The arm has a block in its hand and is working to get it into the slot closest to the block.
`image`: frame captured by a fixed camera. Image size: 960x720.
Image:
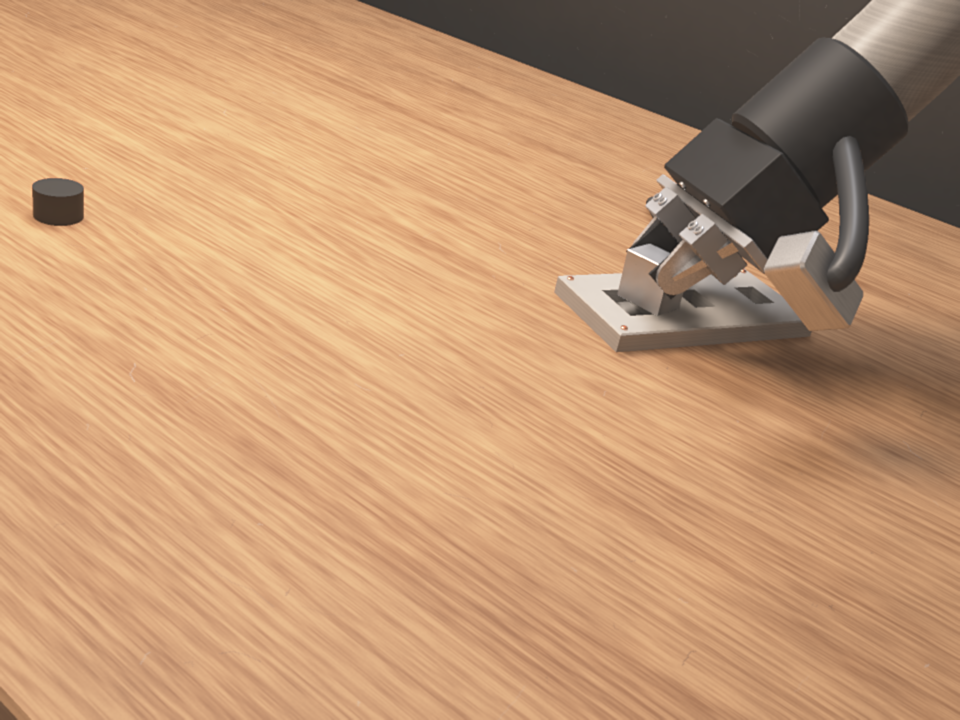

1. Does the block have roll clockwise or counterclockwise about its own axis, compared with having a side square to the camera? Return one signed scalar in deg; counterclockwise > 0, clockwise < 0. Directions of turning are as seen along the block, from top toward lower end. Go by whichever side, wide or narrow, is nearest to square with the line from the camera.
-33
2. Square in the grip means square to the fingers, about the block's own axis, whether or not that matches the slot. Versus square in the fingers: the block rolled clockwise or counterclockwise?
Counterclockwise
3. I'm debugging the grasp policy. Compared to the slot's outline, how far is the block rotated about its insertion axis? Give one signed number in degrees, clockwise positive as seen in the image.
-18°
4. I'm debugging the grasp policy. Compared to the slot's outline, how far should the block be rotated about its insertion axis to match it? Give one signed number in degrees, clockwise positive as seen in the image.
18°
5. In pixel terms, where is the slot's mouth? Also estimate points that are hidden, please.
[631, 302]
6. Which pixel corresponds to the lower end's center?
[647, 302]
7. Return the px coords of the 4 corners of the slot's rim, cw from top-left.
[601, 290], [632, 288], [662, 314], [630, 316]
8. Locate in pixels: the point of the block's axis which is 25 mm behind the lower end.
[657, 262]
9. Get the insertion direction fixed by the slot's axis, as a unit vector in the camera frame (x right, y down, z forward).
[-0.18, 0.86, 0.48]
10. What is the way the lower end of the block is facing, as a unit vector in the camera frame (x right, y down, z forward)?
[-0.15, 0.87, 0.47]
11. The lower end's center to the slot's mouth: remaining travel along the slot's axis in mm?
1.4 mm
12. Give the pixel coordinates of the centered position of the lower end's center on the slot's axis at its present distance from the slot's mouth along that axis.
[632, 299]
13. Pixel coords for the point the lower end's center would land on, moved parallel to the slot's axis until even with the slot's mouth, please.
[647, 304]
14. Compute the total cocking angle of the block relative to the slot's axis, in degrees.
2°
